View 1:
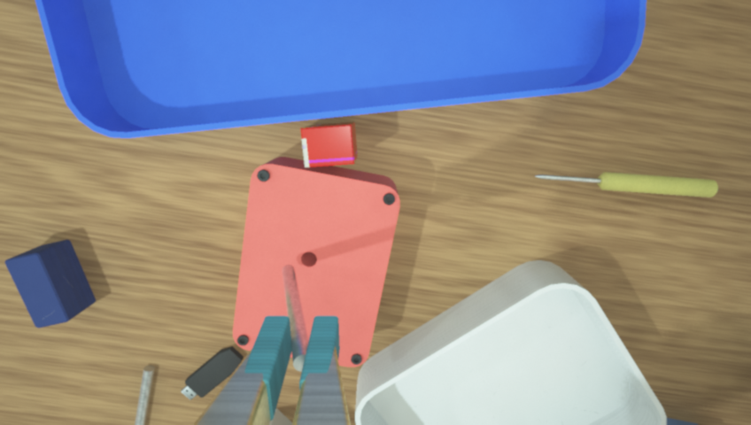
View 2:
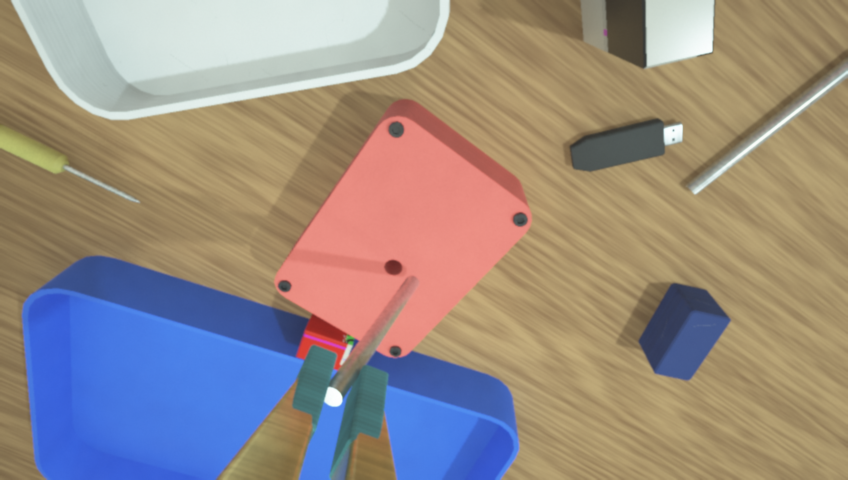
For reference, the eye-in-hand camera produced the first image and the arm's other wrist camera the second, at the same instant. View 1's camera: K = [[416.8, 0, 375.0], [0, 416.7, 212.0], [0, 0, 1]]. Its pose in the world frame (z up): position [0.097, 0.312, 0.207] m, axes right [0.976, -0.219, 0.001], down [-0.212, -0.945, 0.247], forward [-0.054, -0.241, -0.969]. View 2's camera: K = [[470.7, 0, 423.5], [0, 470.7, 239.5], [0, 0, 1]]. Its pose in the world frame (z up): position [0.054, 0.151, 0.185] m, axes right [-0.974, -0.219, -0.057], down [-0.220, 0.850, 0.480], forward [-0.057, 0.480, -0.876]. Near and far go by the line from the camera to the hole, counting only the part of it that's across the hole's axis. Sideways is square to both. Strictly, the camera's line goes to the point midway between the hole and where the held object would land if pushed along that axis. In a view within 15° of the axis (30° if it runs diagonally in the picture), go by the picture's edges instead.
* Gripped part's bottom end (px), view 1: (288, 270)
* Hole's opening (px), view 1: (309, 259)
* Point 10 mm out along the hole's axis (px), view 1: (305, 267)
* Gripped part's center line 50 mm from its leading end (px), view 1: (297, 329)
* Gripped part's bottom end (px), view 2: (412, 282)
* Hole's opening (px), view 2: (393, 267)
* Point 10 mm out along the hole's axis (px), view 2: (390, 281)
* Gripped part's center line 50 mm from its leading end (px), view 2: (360, 355)
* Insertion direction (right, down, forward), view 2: [0.06, -0.48, 0.88]
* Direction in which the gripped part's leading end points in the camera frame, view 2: [0.28, -0.34, 0.90]
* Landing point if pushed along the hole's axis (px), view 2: (414, 271)
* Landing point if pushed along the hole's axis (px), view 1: (291, 263)
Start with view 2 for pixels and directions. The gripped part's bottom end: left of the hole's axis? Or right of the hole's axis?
Right
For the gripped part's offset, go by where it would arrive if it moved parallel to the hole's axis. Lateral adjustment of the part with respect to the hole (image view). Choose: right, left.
Left
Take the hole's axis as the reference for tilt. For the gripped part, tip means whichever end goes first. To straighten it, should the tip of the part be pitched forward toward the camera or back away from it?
The tip should be pitched forward toward the camera.
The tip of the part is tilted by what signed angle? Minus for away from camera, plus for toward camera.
-5.4°
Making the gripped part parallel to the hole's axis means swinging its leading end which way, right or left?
Left
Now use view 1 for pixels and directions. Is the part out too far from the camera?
Yes
